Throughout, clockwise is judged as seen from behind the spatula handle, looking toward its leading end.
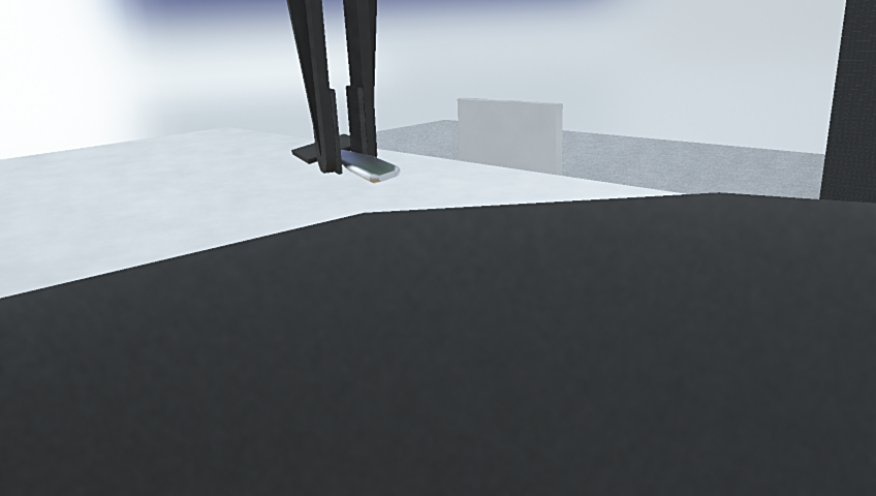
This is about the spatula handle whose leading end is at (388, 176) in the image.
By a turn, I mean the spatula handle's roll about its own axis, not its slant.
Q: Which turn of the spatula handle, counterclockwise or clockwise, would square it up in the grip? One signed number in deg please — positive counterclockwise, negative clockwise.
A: 11
